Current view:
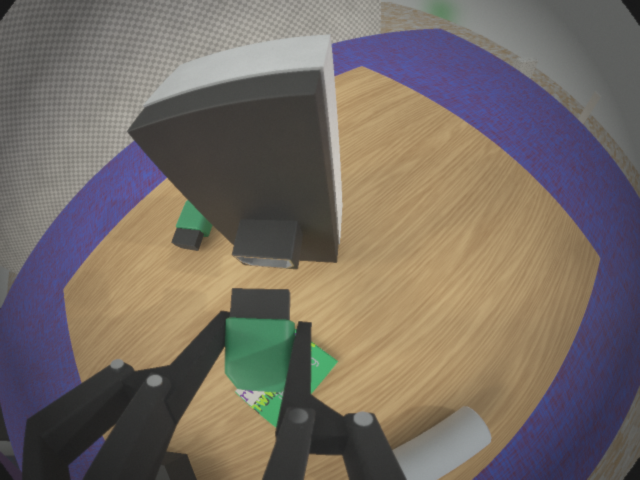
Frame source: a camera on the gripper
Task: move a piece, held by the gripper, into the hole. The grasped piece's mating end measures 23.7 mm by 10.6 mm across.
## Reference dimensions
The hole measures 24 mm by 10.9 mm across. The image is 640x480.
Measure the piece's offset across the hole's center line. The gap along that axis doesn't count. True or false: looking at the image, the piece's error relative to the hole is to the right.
True
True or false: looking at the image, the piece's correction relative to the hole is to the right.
False
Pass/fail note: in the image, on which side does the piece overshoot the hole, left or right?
Right
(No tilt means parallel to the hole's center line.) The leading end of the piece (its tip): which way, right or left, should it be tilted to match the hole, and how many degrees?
Right, 6°
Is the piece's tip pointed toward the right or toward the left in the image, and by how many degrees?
Toward the left, 6°
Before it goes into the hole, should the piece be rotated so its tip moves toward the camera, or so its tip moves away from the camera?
It should be rotated so its tip moves toward the camera.
